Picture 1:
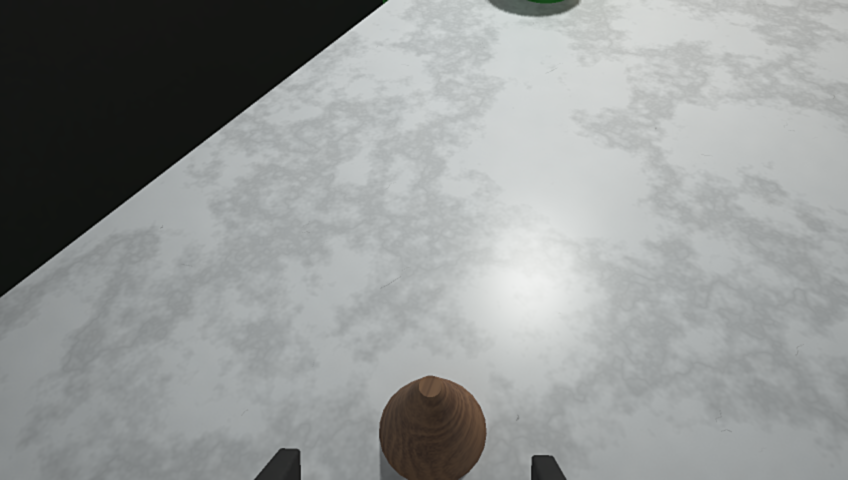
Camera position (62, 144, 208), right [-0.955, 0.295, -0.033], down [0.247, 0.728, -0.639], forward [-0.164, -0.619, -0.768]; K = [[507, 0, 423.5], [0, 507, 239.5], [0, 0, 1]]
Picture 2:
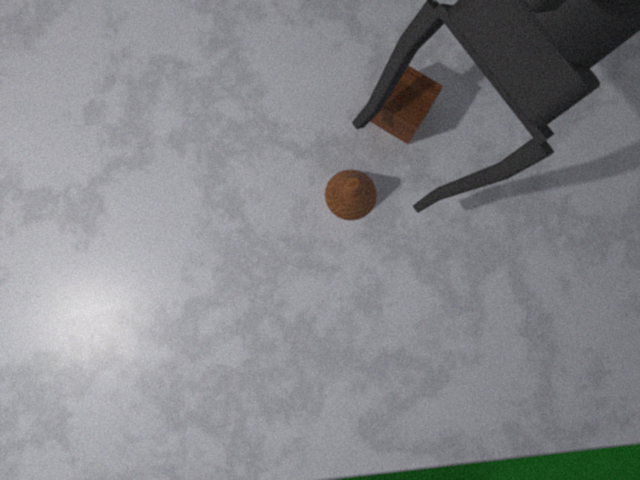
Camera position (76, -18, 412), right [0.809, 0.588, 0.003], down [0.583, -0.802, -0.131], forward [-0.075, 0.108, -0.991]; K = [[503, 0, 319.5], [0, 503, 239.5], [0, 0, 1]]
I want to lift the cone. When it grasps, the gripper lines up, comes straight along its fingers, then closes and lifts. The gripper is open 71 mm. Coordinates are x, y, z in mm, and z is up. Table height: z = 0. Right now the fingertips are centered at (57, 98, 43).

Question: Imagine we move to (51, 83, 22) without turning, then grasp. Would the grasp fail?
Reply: Yes

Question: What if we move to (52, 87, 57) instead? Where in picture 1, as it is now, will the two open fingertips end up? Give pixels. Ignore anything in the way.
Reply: (302, 411) and (536, 416)

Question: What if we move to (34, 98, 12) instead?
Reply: (381, 472) and (578, 477)

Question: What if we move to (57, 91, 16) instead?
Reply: (314, 470) and (512, 475)

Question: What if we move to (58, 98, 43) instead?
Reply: (296, 468) and (527, 474)

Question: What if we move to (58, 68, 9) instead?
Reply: (306, 417) and (486, 422)

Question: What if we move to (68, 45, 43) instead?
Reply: (250, 334) and (441, 337)
